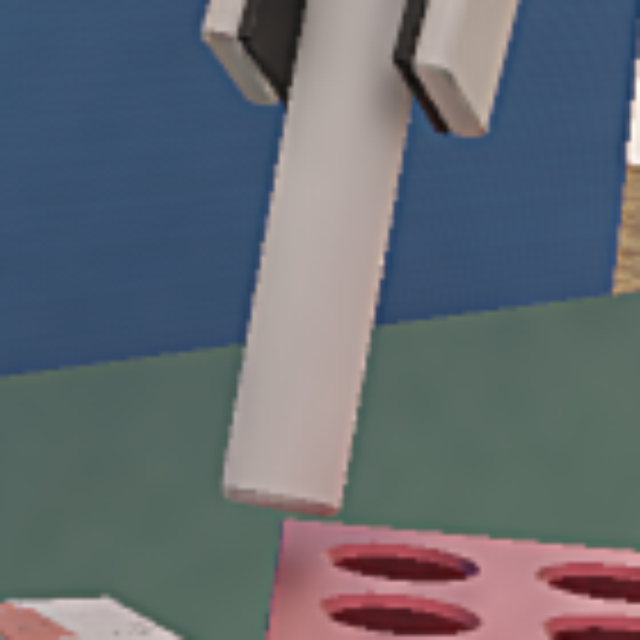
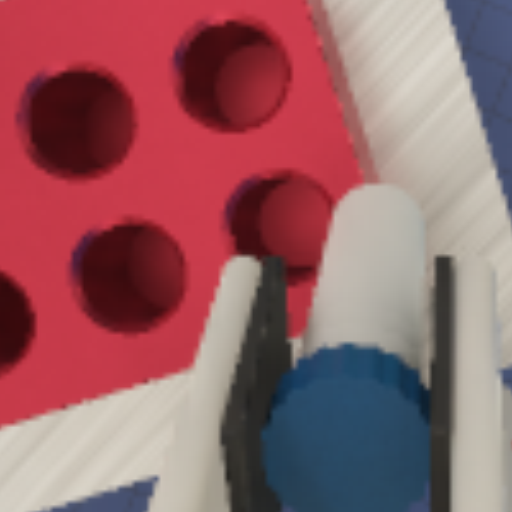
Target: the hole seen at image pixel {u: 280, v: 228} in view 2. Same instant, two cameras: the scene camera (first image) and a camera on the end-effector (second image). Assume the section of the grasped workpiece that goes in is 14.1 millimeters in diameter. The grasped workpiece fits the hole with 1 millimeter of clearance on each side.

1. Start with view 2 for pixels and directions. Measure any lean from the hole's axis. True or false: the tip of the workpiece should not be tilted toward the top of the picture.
True

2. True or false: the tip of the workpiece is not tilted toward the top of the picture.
False

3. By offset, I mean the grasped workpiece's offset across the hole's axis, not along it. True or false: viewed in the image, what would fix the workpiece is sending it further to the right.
False

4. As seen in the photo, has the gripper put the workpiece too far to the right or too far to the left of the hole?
It has put it too far to the right.

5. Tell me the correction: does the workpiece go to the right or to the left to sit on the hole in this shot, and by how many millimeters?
To the left, 15 millimeters
